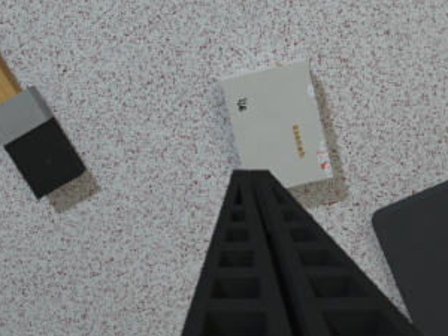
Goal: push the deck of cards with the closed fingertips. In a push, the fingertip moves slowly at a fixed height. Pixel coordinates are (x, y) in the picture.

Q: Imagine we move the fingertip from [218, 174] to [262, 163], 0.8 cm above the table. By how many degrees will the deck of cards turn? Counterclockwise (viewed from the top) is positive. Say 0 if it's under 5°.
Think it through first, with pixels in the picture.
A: In the picture, it goes mostly right.
The center of mass is at [275, 126].
The push's line passes below the center of mass.
Pushing right, below the center of mass, turns it counterclockwise.
Answer: 18
